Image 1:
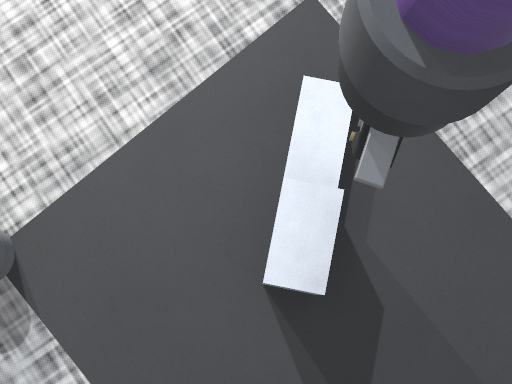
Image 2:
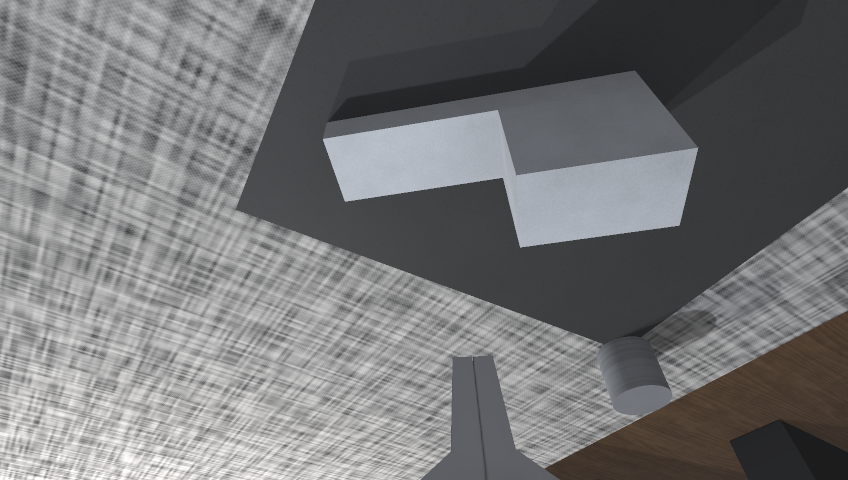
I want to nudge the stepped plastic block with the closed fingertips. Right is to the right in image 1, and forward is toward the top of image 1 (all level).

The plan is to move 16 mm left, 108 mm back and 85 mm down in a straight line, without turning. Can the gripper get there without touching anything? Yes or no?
Yes
